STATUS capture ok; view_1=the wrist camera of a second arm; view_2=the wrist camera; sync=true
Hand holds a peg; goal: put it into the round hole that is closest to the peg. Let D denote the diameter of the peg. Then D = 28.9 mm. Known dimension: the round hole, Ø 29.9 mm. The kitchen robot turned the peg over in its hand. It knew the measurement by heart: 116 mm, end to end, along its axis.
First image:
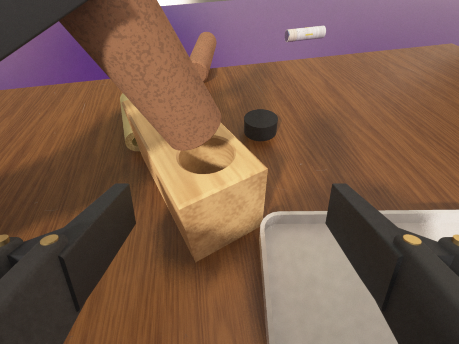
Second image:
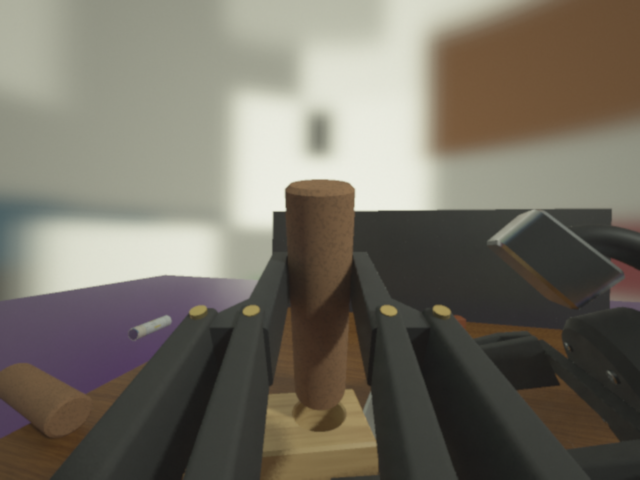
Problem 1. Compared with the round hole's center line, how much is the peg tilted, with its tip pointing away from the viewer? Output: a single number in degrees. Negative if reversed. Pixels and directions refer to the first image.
4
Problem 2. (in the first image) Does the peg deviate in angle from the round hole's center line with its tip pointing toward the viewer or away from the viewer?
away
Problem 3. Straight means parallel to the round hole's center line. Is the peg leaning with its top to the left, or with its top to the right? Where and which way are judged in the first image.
Top to the left
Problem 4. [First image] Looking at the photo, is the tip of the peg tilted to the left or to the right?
To the right.
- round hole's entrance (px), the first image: [206, 152]
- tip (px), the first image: [195, 129]
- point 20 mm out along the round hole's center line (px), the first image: [201, 120]
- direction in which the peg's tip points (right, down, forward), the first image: [0.38, 0.55, 0.74]
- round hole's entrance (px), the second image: [319, 411]
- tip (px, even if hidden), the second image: [320, 387]
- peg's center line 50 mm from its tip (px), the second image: [320, 317]
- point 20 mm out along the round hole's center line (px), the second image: [319, 377]
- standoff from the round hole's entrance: 16.0 mm
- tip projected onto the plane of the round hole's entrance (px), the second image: [319, 415]
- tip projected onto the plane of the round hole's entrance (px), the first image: [200, 154]
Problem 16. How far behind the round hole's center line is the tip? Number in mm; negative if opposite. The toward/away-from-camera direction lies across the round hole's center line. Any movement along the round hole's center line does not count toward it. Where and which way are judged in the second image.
-3.5
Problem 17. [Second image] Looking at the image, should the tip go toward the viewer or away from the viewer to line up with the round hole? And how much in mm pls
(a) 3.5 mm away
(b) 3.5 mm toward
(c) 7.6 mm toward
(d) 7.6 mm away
a
